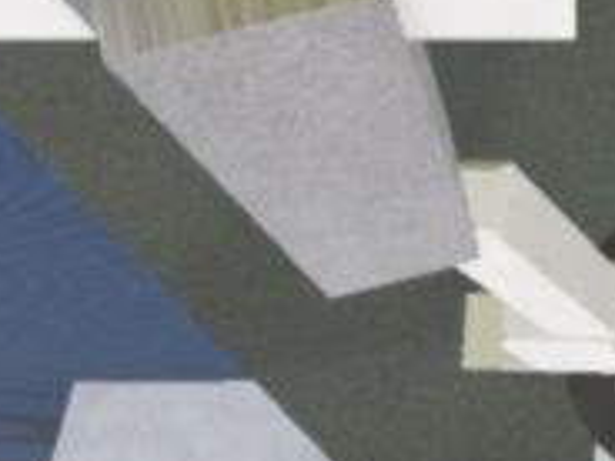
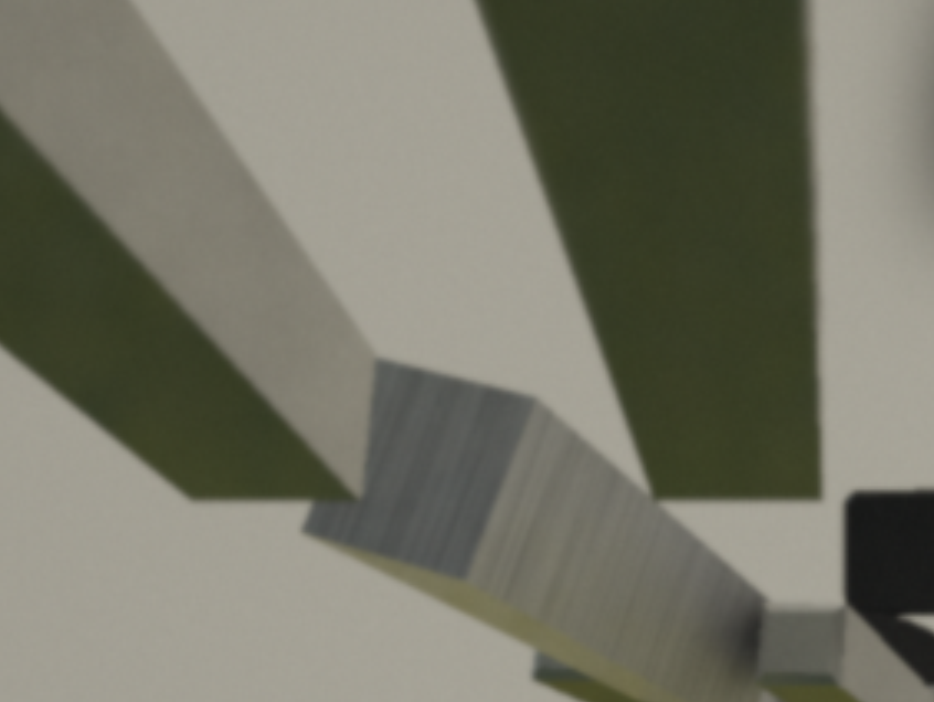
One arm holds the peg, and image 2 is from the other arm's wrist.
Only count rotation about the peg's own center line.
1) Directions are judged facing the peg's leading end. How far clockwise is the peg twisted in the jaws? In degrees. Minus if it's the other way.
14.9
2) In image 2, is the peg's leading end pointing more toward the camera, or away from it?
Toward
